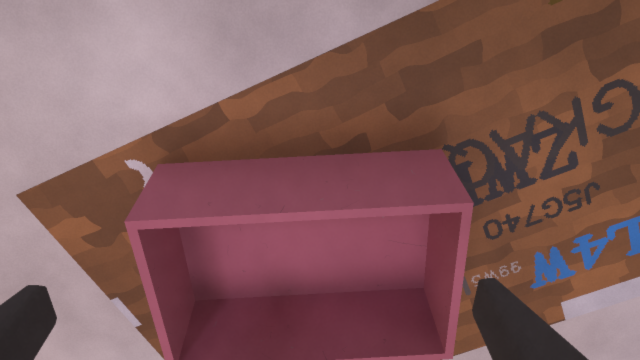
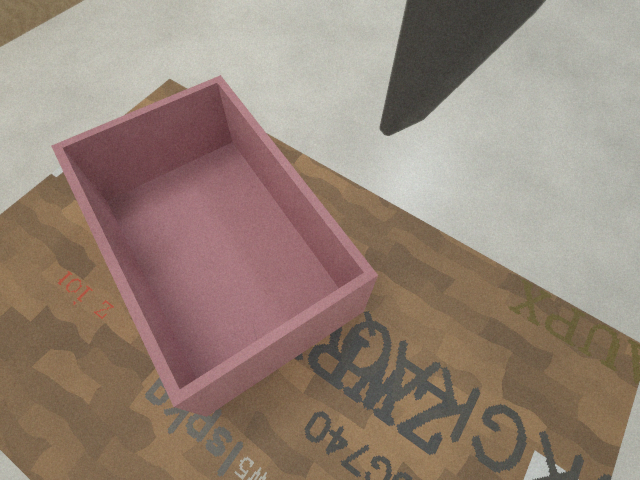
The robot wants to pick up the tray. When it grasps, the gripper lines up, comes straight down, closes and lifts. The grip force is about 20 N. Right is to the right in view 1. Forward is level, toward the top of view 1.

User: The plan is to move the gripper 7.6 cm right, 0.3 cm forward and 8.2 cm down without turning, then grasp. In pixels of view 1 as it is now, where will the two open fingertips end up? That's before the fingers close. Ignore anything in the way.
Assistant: (333, 149) and (595, 148)

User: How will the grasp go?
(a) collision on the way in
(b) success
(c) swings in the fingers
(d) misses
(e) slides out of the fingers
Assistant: d
